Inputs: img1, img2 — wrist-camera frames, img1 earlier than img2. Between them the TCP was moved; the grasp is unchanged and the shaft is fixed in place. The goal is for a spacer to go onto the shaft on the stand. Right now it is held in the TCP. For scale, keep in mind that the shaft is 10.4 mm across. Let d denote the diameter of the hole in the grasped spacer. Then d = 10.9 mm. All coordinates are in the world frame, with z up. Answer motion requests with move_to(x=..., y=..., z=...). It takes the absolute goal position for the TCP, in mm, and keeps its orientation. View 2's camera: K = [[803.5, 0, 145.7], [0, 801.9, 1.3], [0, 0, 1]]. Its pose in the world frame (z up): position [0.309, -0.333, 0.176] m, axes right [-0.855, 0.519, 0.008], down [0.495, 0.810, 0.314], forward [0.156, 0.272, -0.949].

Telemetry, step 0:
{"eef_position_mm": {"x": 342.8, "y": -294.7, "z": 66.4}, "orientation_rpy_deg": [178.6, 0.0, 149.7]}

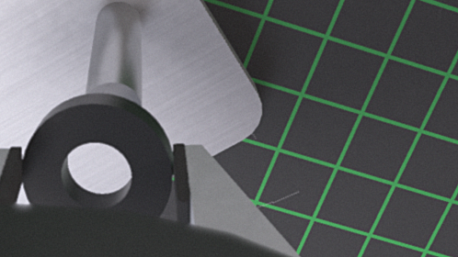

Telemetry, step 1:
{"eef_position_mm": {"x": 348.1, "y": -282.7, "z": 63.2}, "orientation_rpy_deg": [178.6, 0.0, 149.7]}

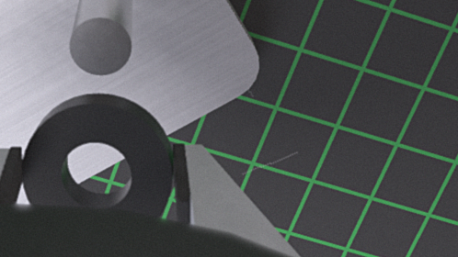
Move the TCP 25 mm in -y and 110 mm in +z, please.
move_to(x=348.1, y=-307.7, z=173.2)
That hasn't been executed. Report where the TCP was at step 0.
{"x": 342.8, "y": -294.7, "z": 66.4}
